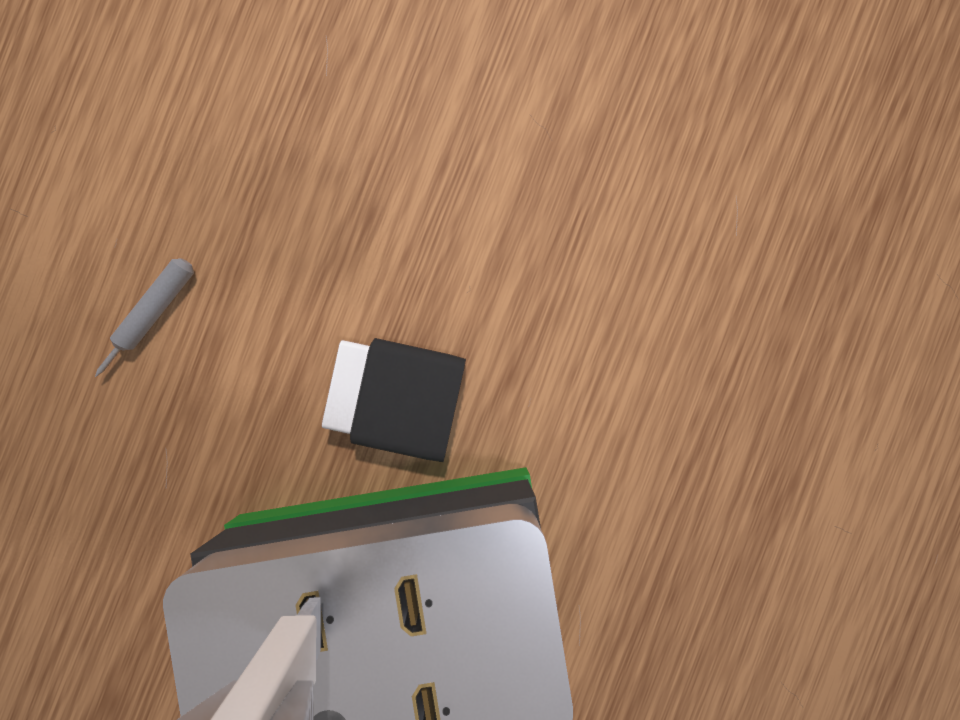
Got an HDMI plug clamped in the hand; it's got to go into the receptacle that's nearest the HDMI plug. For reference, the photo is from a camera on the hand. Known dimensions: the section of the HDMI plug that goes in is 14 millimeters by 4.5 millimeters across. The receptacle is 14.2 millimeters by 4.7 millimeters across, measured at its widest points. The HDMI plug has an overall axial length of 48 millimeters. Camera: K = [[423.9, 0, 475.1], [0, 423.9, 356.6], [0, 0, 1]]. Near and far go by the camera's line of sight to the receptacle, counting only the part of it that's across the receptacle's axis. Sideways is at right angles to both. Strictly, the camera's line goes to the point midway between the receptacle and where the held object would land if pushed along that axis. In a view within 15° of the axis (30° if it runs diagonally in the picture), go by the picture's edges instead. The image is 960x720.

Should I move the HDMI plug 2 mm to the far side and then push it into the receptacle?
Not yet. Twist the HDMI plug 9 degrees counterclockwise, as seen from its tail end. Then make that move, and guide it straight in.
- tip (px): (311, 624)
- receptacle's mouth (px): (310, 622)
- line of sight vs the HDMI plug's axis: 35 degrees
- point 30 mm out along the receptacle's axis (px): (252, 719)
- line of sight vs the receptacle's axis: 36 degrees

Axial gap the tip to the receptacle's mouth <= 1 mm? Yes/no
no
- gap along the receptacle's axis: 3 mm
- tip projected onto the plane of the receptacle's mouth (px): (315, 617)
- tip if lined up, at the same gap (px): (306, 629)
